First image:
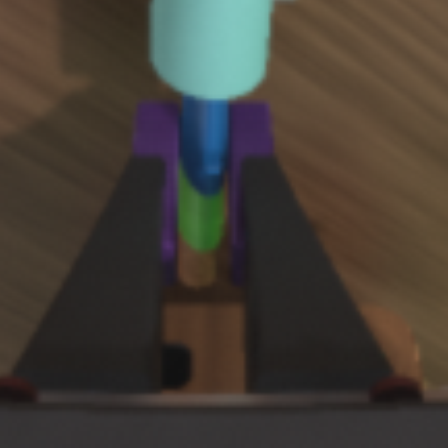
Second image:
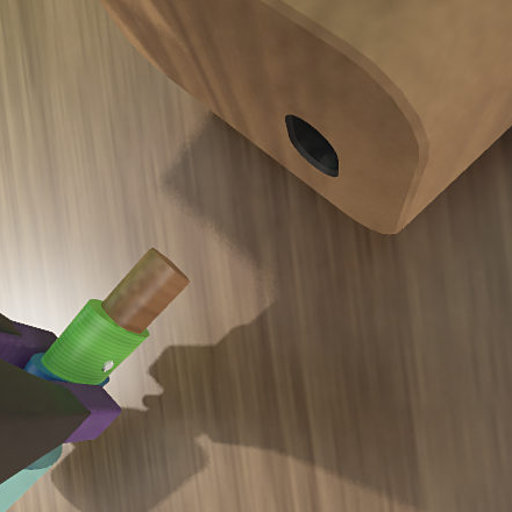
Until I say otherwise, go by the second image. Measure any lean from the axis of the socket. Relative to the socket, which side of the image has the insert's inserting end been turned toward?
Right
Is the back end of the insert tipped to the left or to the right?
left
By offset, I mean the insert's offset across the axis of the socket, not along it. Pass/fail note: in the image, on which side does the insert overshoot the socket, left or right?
Left
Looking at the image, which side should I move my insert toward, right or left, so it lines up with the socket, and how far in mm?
Right, 4 mm
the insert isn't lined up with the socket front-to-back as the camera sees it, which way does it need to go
forward, toward the camera
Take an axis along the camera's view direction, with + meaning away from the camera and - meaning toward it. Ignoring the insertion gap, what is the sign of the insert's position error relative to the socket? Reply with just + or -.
+
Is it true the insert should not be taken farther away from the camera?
Yes
